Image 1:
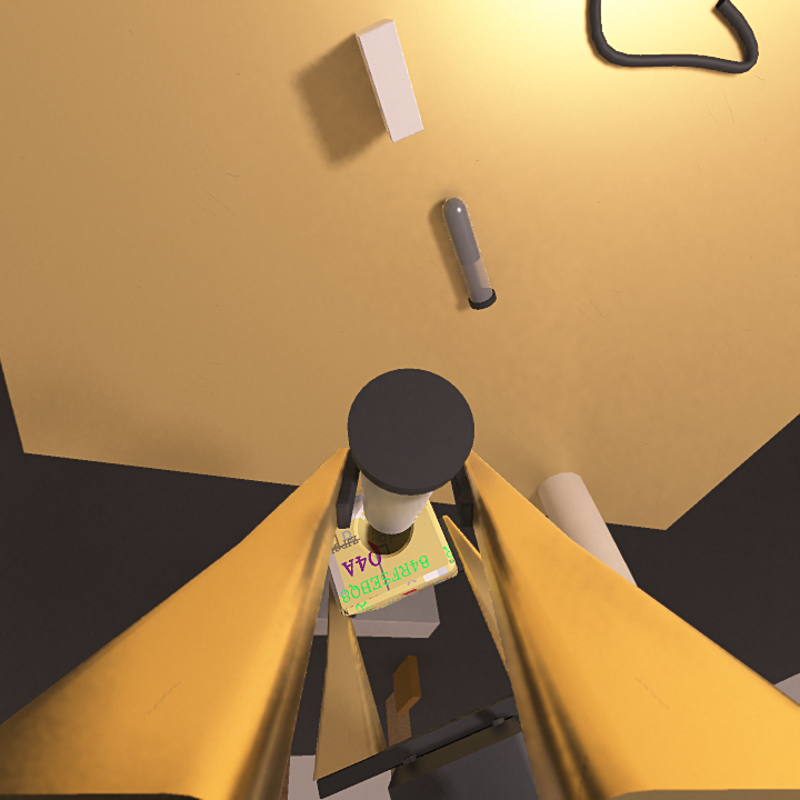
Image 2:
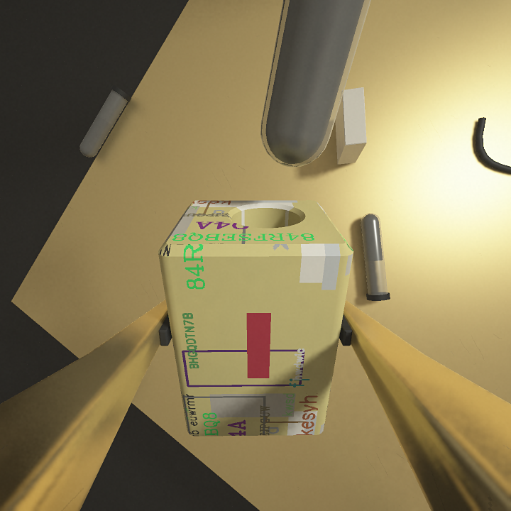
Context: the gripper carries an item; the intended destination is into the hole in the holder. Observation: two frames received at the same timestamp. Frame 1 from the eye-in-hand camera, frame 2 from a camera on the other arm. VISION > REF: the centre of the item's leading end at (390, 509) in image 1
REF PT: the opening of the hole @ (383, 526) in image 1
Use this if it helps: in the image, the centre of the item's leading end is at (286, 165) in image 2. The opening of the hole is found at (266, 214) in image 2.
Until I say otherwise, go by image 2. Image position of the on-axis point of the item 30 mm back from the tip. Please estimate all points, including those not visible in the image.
(315, 45)
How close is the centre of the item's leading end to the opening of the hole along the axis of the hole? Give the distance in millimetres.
14.8 mm
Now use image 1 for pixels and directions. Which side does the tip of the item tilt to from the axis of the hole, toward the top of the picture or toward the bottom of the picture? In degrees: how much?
0°
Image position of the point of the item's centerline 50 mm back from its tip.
(397, 479)
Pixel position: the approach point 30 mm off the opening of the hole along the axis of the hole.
(369, 515)
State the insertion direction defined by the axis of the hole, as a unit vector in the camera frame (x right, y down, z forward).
[0.14, 0.38, 0.91]
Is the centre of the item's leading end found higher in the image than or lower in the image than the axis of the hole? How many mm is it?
higher, 4.1 mm
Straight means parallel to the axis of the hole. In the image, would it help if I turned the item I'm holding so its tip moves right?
Yes
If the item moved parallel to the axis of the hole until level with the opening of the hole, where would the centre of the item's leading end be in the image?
(395, 515)
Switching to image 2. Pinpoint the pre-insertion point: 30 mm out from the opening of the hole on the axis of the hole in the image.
(268, 108)
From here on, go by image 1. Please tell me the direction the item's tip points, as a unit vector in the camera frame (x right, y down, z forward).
[-0.06, 0.39, 0.92]
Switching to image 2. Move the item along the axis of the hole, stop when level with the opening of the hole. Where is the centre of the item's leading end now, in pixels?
(284, 212)
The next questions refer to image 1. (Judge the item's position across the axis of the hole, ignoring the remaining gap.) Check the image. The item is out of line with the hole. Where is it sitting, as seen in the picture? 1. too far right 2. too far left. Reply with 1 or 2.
1
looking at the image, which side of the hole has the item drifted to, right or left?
right
